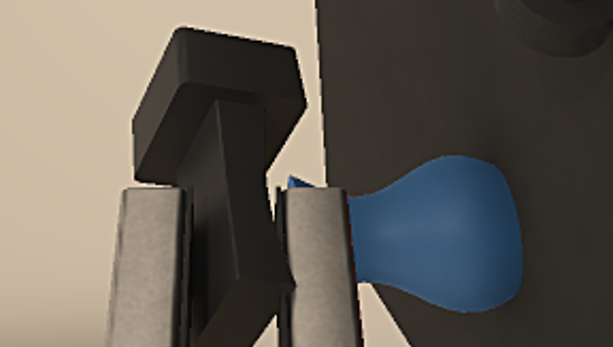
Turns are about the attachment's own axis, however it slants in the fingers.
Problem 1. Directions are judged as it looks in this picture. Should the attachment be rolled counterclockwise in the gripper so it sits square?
Yes

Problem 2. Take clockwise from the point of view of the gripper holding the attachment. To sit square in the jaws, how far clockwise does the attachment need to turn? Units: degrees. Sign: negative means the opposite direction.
-21

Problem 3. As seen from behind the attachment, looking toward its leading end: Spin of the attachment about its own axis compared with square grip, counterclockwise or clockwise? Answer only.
Clockwise

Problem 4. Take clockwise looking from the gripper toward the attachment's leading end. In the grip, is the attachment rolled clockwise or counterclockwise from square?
Clockwise

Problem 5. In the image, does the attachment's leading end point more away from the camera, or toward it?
Away
